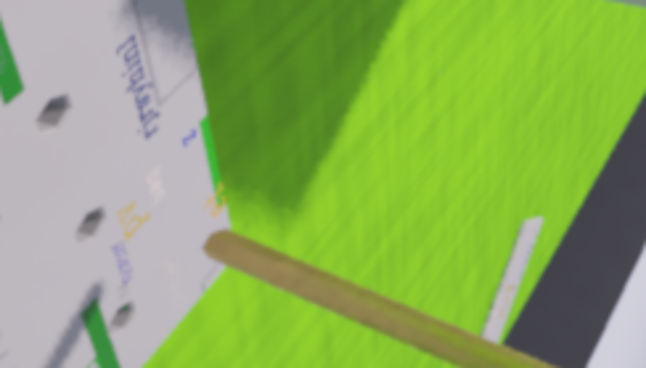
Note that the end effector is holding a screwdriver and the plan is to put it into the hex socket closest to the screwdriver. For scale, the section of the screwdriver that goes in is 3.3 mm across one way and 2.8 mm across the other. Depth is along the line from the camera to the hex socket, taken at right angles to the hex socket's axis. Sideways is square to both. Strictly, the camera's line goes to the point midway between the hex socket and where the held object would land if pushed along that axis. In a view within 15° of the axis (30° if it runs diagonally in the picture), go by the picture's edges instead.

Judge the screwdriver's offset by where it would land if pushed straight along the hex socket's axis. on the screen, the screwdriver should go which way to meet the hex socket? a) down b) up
a
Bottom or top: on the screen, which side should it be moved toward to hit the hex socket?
bottom
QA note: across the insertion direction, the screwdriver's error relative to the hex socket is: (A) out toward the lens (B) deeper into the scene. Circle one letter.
B
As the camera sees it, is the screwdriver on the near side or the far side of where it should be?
the far side
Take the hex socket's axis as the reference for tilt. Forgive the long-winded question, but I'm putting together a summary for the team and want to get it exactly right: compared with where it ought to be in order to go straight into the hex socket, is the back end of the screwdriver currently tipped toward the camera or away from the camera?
Toward
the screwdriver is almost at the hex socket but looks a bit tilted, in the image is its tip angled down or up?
its tip is angled up.
